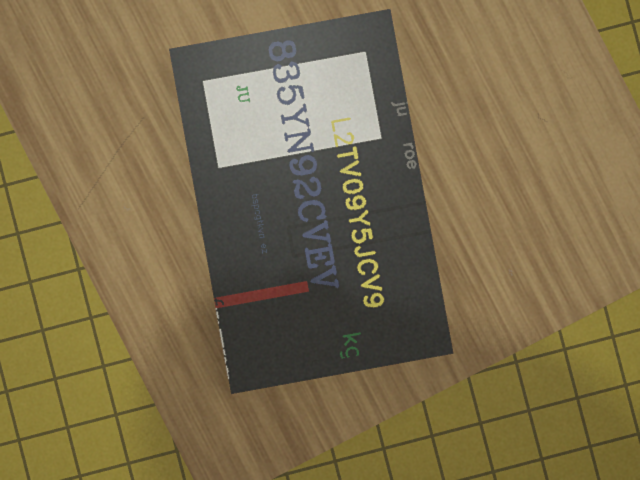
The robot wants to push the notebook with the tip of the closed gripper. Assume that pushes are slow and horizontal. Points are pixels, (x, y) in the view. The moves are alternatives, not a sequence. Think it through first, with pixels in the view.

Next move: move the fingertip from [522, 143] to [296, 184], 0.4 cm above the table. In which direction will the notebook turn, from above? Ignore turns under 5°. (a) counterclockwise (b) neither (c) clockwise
Center of mass: [311, 202]
Looking along the push, its line passes 0.8 cm right of the center of mass.
Pushing on the right turns it counterclockwise.
Answer: a

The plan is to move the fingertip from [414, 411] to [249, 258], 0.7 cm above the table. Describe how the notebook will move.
Center of mass: [311, 202]
Looking along the push, its line passes 3.3 cm left of the center of mass.
Pushing on the left turns it clockwise.
Answer: It slides, and turns clockwise by about 25° (seen from above).

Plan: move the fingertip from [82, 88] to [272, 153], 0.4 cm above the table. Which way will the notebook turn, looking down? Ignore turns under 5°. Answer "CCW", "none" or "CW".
Center of mass: [311, 202]
Looking along the push, its line passes 1.4 cm left of the center of mass.
Pushing on the left turns it clockwise.
Answer: CW

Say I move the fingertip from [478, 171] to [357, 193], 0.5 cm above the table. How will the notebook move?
Center of mass: [311, 202]
The line of the push goes through the center of mass.
That leaves almost no lever to turn it.
Answer: It slides along with almost no turn.

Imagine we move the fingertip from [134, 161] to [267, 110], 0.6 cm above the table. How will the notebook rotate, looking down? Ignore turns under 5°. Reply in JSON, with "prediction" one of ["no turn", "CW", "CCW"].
Center of mass: [311, 202]
Looking along the push, its line passes 4.1 cm left of the center of mass.
Pushing on the left turns it clockwise.
Answer: {"prediction": "CW"}
